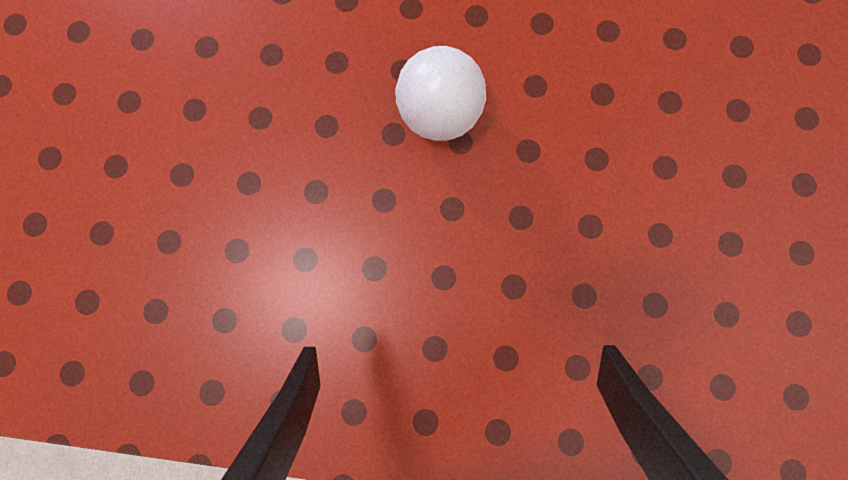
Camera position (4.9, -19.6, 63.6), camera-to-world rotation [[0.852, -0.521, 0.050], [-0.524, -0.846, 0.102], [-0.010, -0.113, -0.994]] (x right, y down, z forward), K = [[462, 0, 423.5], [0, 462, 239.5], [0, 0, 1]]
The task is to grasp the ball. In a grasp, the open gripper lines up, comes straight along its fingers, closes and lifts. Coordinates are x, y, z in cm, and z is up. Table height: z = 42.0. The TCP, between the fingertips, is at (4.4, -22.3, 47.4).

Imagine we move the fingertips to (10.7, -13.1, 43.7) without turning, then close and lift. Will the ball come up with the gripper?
Yes
